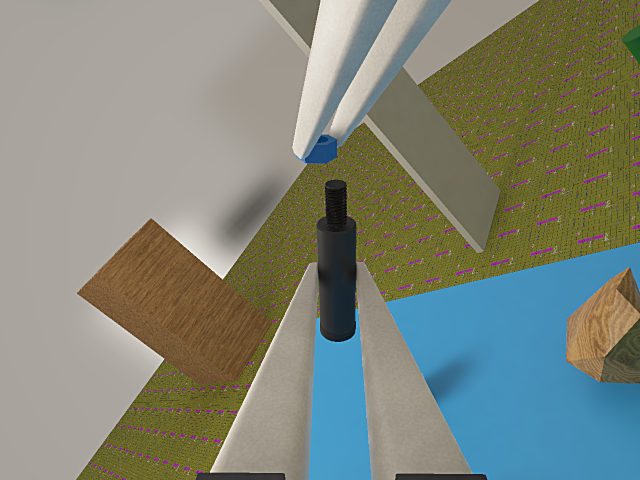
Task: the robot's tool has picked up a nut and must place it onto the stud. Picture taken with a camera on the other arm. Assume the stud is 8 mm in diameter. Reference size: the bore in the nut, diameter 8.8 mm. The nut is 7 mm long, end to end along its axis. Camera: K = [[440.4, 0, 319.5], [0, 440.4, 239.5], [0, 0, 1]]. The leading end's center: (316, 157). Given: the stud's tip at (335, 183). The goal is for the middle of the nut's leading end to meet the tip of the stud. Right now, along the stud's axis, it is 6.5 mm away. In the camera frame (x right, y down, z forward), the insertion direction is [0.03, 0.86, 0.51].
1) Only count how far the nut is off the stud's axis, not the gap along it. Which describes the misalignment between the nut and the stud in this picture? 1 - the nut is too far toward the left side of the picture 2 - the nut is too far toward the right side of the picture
1

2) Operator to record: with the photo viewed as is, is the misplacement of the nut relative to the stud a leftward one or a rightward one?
Leftward

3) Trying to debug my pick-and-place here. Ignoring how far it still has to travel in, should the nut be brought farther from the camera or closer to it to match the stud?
Closer

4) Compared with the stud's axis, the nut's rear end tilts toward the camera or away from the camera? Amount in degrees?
1° away

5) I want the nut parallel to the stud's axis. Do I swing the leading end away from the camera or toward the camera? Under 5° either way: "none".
none

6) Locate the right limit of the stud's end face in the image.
(346, 183)

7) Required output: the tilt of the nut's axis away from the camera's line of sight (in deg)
71

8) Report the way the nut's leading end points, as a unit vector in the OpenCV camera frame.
[0.00, 0.87, 0.49]

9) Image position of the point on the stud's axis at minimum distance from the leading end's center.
(335, 166)

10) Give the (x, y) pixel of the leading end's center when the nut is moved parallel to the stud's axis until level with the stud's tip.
(317, 174)
